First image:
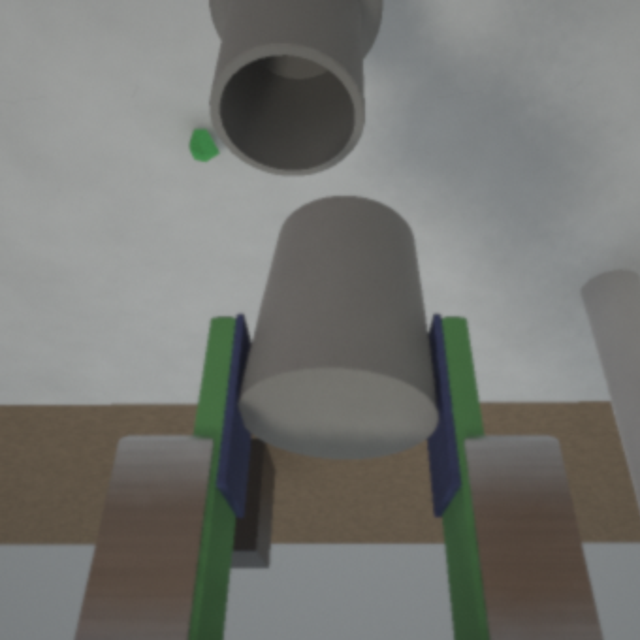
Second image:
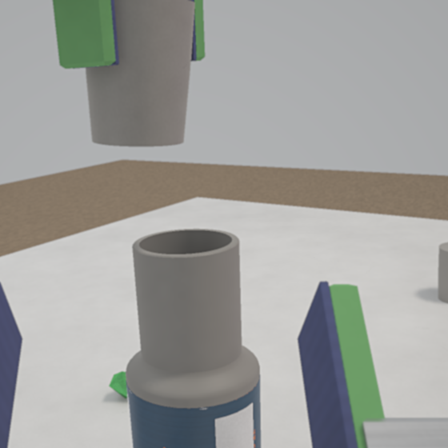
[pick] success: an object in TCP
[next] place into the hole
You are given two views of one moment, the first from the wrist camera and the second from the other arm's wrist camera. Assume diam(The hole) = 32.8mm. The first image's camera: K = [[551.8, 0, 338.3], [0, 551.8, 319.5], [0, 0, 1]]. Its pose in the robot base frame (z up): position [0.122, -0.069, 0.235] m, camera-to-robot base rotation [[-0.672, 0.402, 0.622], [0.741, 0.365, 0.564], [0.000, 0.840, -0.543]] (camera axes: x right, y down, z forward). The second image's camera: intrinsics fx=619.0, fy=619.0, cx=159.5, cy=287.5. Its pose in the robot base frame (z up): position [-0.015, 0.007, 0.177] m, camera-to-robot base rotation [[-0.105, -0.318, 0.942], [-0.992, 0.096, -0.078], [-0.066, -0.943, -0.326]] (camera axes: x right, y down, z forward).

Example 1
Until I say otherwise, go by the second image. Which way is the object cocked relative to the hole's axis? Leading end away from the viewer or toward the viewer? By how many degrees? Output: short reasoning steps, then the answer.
If it were straight, the object would be seen about 84° from end-on
It's seen about 84° from end-on
Its rear end leans 84 - 84 = 0°
Answer: 0°

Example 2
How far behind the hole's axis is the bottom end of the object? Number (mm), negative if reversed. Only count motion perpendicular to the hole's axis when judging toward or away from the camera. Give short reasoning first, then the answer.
The second image: leading end at (138, 141), hole at (185, 241)
The first image: leading end at (346, 248), hole at (287, 118)
Let g be the gap along the axis, d the offset away from the second image's camera, and s the offset to the right in the second image
s ≈ -13.7 mm
In the second image it looks 33.0 mm out along the axis: 0.97 g + 0.26 d + 0.01 s = 33.0
In the first image it looks 14.7 mm across the axis (right is positive): -0.64 d - 0.77 s = 14.7
Solving: g = 35.9 mm, d = -6.5 mm
Answer: -6.5

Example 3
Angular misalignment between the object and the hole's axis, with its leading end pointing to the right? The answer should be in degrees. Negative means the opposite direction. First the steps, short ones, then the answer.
Leading end at (138, 141)
30 mm back along its center line: (137, 41)
If it were straight, that would be at (130, 41)
The difference has a component of 7.5 px to the right
At about 3.26 px/mm, that's 7.5 / 3.26 = 2.3 mm
Its rear end leans asin(2.3 / 30) = 4° that way, so its leading end points to the left
Answer: -4
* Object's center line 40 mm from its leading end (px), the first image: (337, 415)
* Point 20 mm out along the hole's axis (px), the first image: (283, 176)
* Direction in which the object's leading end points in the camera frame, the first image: [0.05, -0.80, 0.59]
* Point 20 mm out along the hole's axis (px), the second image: (182, 184)
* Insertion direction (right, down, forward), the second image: [0.07, 0.94, 0.33]
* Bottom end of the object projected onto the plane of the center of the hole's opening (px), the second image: (146, 248)
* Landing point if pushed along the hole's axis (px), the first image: (345, 138)

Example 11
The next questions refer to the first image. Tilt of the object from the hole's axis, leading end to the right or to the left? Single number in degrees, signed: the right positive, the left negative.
3
